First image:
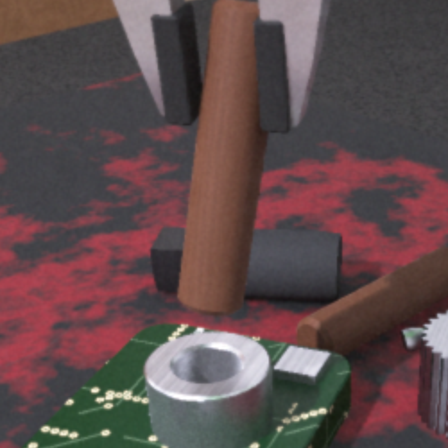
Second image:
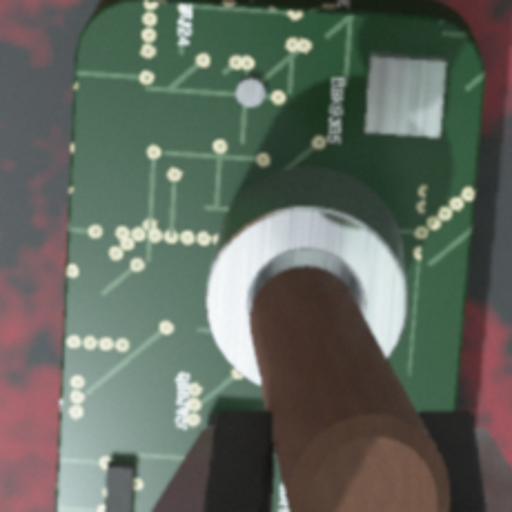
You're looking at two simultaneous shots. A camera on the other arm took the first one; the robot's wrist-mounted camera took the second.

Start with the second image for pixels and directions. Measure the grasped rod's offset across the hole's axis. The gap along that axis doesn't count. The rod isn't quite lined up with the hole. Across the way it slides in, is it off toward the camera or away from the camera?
toward

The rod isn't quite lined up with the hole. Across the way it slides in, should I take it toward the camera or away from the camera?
away
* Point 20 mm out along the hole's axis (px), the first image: (199, 275)
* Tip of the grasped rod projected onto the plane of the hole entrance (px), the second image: (305, 276)
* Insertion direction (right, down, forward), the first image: [0.02, 0.82, 0.57]

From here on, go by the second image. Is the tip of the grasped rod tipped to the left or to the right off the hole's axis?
Left

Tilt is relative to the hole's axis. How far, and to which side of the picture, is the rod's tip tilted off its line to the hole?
6.5° to the left
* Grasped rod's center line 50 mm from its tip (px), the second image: (359, 471)
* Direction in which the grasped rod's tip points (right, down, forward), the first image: [-0.17, 0.90, 0.41]
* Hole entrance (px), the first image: (207, 362)
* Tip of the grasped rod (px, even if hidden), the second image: (302, 318)
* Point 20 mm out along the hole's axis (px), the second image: (301, 387)
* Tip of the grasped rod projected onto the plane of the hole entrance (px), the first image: (213, 353)

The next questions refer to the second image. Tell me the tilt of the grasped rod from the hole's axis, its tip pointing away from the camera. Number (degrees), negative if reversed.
13.4
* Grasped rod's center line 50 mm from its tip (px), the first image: (244, 46)
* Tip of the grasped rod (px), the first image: (209, 306)
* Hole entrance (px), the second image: (306, 304)

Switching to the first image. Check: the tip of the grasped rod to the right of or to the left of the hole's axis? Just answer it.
Right

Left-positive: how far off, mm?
-1.4 mm
